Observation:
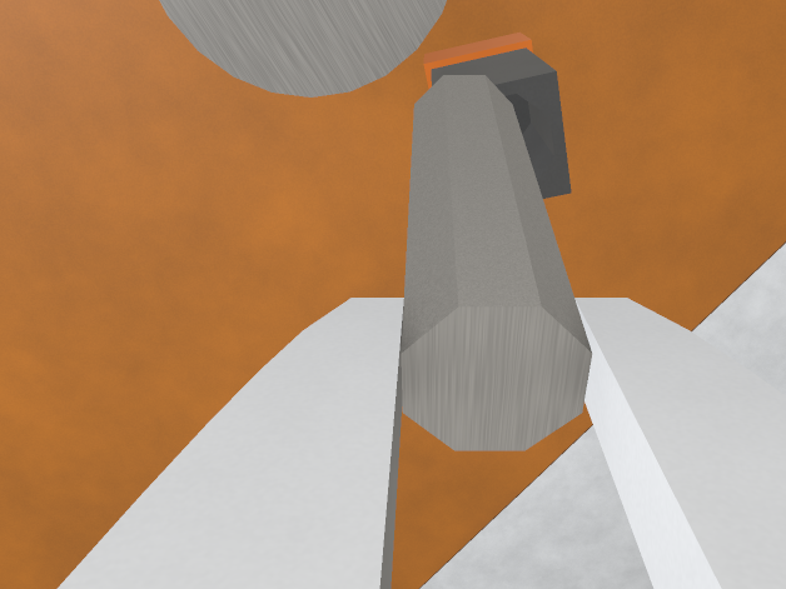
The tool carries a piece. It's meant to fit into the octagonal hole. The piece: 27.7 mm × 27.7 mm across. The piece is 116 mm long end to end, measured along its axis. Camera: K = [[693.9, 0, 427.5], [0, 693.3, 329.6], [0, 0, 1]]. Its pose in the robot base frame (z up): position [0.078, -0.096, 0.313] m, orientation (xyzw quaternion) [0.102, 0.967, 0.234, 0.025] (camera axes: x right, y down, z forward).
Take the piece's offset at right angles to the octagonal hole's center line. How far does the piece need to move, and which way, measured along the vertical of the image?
7 mm toward the bottom
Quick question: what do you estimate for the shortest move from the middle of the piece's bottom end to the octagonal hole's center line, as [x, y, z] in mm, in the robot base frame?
[-10.7, 9.6, 0.0]
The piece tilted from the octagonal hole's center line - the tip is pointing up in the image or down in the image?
up
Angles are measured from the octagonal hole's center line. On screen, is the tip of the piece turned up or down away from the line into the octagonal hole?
up
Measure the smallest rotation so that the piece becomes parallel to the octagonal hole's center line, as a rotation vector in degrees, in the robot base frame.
[8, -2, 0]
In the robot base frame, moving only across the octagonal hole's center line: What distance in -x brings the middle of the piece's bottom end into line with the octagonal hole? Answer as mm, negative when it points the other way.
11
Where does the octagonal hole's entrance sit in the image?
[503, 147]
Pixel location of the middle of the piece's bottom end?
[462, 124]
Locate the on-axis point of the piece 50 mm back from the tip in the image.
[471, 198]
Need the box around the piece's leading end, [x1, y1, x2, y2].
[414, 74, 512, 170]
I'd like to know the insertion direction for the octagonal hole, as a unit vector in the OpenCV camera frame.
[0.00, -0.46, 0.89]
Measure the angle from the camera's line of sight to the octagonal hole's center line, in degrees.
14°
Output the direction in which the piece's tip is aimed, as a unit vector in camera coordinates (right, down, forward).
[0.00, -0.58, 0.82]
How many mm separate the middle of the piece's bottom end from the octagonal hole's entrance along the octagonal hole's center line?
Hard to tell when looking along the axis: probably 0 to 15 mm. A look from the side would settle it.
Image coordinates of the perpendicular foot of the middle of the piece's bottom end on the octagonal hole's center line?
[504, 149]
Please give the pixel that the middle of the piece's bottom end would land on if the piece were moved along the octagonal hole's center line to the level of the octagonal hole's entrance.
[462, 122]
